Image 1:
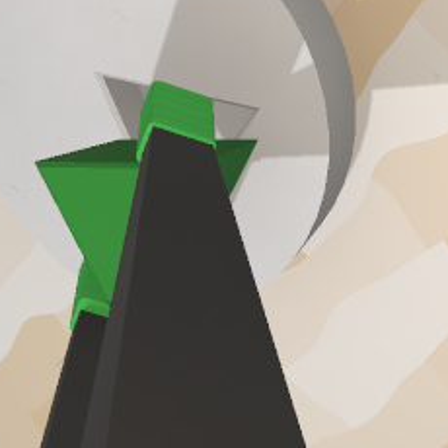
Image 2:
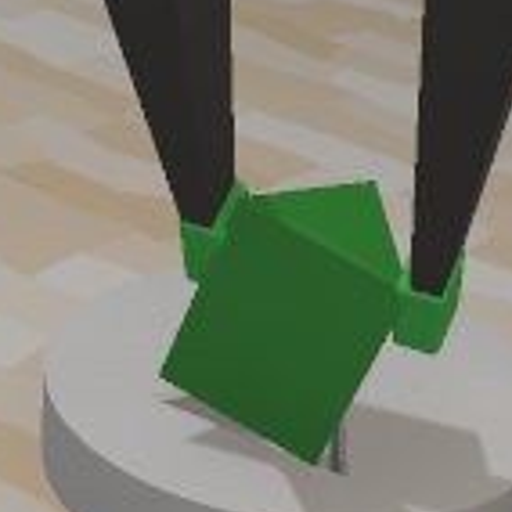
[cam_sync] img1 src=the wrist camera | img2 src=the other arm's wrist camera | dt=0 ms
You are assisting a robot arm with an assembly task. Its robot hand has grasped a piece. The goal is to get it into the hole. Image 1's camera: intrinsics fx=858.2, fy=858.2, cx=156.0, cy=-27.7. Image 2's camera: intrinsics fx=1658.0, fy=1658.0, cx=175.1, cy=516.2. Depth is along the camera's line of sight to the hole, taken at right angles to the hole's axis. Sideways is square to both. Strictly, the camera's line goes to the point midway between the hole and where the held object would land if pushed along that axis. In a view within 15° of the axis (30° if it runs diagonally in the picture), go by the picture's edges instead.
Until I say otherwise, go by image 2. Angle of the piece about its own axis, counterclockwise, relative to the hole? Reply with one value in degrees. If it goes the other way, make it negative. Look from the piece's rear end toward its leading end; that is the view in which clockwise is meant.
11
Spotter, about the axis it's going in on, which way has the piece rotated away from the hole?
Counterclockwise
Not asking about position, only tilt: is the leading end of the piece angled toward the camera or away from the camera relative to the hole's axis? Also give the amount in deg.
away, 7 degrees
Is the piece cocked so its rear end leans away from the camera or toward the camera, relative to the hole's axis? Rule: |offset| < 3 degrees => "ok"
toward
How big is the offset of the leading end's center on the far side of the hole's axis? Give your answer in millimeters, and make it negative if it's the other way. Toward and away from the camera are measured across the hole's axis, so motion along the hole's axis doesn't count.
-8.1
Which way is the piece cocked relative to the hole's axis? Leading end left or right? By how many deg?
left, 16 degrees
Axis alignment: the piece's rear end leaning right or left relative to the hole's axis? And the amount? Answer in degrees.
right, 16 degrees
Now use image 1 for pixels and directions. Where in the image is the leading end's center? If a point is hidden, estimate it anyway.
(190, 181)
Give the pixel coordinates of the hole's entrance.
(170, 140)
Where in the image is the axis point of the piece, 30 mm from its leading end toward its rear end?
(131, 209)
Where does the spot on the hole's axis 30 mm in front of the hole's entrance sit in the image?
(88, 198)
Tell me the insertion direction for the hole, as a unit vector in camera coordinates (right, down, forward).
[0.50, -0.18, 0.84]
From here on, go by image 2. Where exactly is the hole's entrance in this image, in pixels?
(278, 408)
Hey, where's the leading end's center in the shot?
(253, 399)
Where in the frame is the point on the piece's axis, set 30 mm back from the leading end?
(324, 256)
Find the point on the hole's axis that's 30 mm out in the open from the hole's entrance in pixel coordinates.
(299, 248)
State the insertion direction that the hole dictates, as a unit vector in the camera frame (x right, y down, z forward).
[-0.08, 0.82, 0.57]
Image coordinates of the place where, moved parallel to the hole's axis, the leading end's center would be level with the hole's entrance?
(249, 429)
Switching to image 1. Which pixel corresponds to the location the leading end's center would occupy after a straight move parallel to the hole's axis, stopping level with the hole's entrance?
(203, 170)
